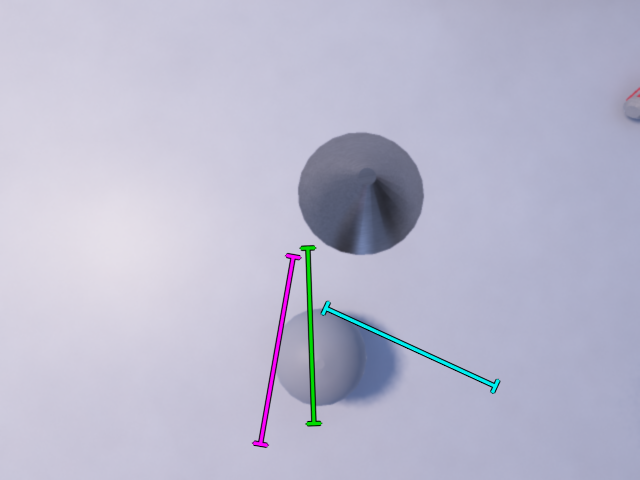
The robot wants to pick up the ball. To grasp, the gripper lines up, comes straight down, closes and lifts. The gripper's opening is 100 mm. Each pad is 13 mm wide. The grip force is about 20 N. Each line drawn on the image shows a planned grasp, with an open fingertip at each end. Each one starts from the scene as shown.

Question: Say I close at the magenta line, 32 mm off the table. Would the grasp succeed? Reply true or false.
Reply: false

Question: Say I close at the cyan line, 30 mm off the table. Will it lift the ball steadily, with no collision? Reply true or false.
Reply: false
